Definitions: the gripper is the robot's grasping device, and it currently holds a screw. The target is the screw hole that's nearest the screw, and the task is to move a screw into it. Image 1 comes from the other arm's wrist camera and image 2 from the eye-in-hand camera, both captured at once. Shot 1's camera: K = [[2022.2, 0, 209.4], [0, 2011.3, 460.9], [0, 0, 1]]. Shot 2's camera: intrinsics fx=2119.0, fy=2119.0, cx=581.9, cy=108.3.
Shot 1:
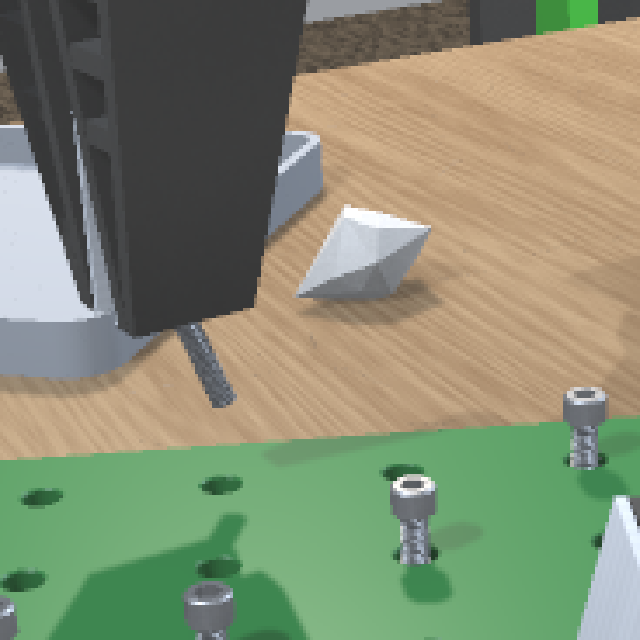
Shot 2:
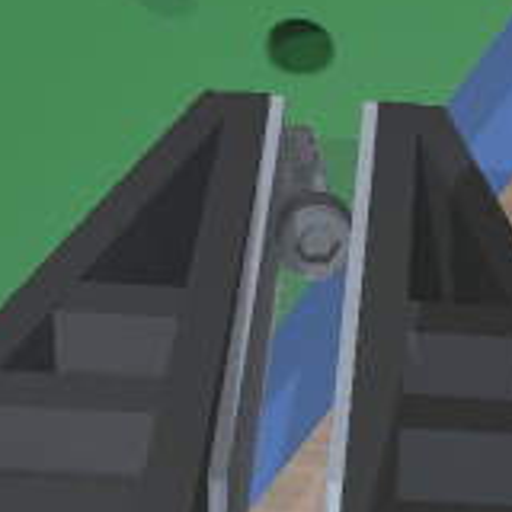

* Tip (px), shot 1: (224, 402)
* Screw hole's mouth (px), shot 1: (221, 484)
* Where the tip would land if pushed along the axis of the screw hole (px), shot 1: (231, 479)
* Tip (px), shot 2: (296, 144)
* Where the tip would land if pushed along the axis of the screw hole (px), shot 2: (307, 68)
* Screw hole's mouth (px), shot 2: (298, 48)

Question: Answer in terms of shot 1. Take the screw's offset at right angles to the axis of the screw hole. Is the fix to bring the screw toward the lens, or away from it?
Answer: Toward the lens, 1.2 mm.

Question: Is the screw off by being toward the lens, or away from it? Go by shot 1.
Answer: Away from the lens, 1.2 mm.
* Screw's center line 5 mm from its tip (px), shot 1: (206, 364)
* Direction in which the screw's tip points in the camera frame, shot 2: [-0.19, -0.28, 0.94]
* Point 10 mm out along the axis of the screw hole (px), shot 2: (286, 129)

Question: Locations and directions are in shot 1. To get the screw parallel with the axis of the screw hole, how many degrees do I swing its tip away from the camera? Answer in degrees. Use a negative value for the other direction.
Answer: -1
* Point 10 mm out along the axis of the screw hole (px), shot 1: (213, 402)

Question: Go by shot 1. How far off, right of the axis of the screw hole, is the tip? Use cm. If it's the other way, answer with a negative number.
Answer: 0.12
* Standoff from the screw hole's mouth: 0.94 cm
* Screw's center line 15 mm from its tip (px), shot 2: (312, 220)
